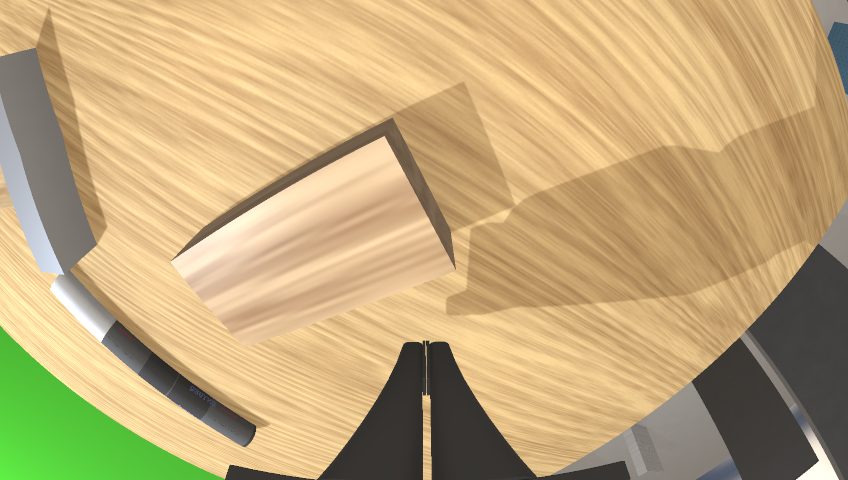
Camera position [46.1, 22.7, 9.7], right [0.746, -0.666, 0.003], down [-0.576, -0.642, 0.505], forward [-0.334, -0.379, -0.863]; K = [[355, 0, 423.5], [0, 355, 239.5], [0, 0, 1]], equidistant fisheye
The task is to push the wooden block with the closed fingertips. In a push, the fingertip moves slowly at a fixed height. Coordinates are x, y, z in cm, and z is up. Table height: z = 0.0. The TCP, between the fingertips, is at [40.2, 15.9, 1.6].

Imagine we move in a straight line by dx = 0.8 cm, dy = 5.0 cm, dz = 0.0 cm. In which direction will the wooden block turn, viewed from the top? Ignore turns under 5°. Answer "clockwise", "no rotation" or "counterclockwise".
counterclockwise

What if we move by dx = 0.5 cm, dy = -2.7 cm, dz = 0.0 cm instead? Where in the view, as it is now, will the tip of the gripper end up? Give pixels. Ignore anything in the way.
[484, 378]
